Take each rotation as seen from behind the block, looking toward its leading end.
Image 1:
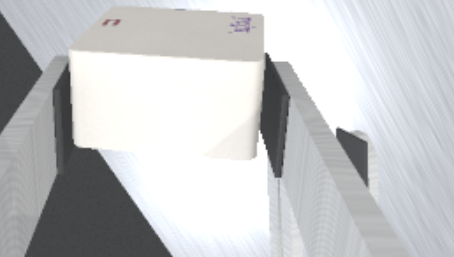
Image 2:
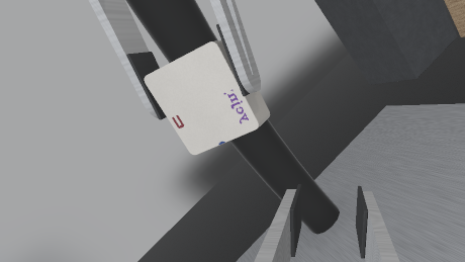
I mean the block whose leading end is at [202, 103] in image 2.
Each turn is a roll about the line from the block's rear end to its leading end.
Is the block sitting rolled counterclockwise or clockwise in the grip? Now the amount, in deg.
8° clockwise
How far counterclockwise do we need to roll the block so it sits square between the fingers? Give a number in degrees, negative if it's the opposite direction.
8
